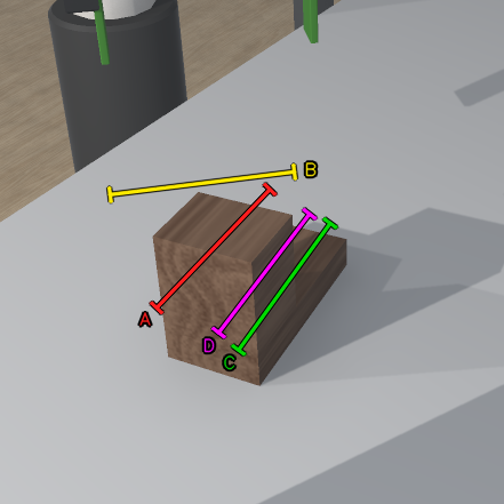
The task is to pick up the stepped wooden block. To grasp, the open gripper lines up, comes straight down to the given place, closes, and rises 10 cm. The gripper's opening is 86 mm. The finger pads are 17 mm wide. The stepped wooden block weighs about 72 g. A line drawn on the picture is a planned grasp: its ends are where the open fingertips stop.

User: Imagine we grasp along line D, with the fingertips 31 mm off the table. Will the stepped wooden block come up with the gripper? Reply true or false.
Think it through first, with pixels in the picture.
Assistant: Open fingertips: (218, 332) and (309, 214)
Way in: clear.
The fingers overlap it by 30 mm from their tips.
Width at the pads: 33 mm
Once gripped, the pads press on it head-on.
Weight: about 72 g
Center of mass: (243, 283), 15 mm horizontally from the middle of where it's gripped
The pads can hold that.
Answer: true
